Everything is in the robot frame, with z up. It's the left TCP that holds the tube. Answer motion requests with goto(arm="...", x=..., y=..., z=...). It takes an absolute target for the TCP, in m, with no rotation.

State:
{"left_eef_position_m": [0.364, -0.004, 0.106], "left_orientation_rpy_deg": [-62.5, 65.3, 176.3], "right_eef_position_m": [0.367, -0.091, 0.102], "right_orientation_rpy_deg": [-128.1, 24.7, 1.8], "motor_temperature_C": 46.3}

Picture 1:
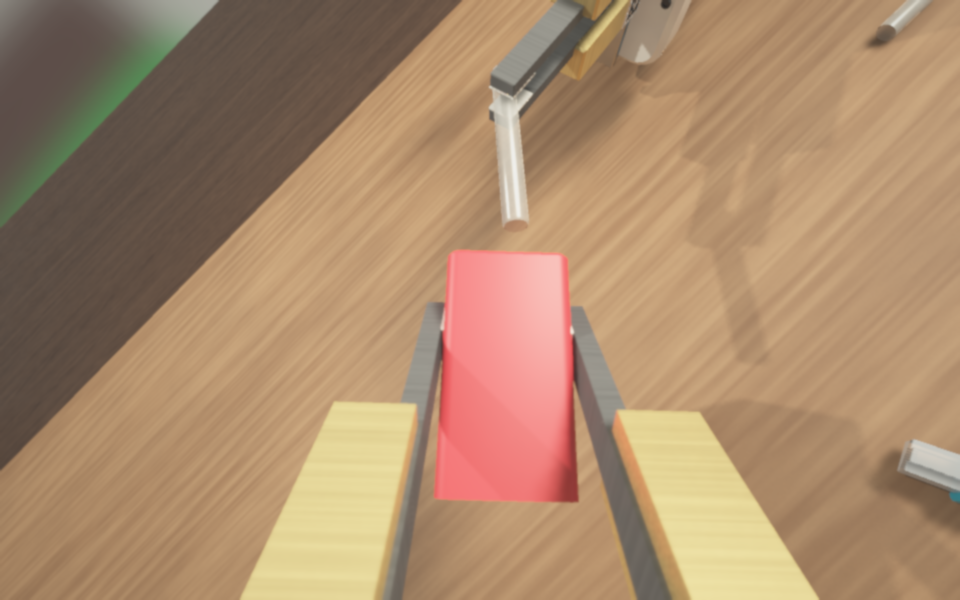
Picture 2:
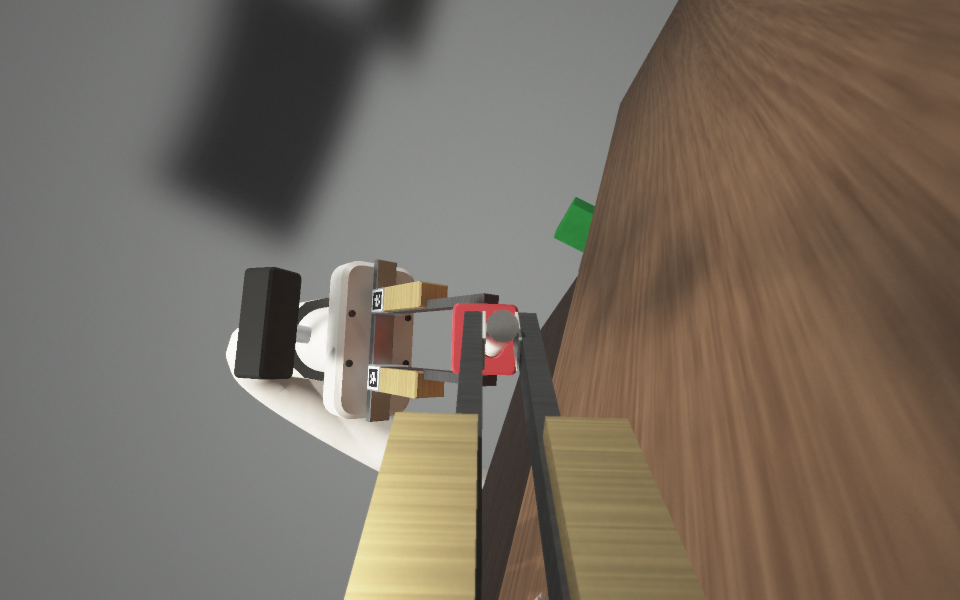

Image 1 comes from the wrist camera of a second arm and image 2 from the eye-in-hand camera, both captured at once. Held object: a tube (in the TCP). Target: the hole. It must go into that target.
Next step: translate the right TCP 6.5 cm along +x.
goto(arm="right", x=0.432, y=-0.091, z=0.102)
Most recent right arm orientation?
[-128.1, 24.7, 1.8]
